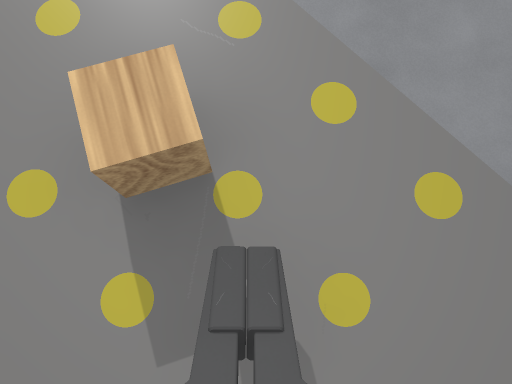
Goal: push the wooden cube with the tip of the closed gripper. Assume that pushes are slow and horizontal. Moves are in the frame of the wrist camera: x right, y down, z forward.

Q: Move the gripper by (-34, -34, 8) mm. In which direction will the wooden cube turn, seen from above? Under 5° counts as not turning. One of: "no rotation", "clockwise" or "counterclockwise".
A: clockwise

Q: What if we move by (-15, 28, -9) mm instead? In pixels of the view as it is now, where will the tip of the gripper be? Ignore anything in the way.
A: (197, 359)

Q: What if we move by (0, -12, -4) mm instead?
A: (246, 226)

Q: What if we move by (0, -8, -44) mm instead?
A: (241, 263)
